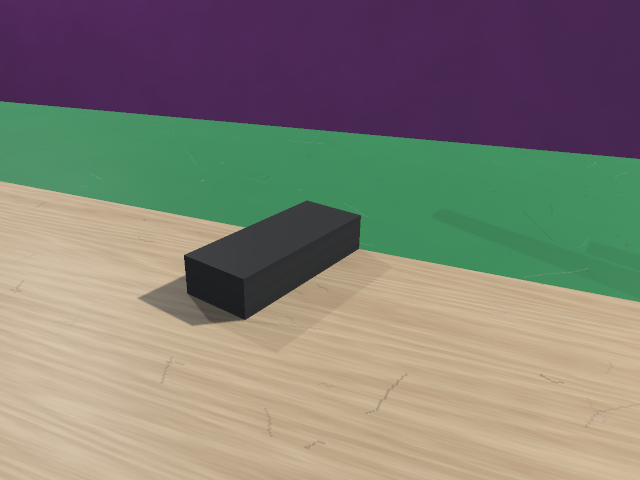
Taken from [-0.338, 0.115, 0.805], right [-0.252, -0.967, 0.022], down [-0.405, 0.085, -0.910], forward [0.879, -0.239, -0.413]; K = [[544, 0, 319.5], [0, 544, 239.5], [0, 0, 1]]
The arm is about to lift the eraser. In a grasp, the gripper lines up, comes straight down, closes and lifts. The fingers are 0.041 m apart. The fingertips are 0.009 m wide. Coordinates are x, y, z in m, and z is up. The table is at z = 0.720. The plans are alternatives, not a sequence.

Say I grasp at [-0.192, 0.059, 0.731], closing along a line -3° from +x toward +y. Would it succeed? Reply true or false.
false

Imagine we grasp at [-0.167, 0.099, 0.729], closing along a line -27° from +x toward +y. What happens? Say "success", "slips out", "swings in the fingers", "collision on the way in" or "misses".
collision on the way in

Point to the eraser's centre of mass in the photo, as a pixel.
[280, 251]

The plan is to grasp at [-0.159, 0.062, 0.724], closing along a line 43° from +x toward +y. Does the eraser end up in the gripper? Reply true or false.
true

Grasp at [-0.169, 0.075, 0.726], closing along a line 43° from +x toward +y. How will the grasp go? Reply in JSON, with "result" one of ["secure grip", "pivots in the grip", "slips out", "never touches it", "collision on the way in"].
{"result": "secure grip"}

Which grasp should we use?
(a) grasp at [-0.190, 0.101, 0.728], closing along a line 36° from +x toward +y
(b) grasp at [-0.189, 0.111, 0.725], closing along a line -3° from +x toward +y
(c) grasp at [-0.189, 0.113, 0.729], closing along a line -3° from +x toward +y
(a)

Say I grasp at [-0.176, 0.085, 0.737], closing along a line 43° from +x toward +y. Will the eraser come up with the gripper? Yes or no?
No

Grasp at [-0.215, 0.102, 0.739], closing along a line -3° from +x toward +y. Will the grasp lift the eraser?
No.

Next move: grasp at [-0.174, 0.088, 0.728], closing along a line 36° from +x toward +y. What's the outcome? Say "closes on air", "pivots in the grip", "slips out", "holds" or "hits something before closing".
holds

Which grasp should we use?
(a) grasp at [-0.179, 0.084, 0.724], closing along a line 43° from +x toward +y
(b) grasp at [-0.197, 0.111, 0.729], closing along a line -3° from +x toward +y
(a)

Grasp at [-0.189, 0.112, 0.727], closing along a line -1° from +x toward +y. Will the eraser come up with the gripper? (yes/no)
no
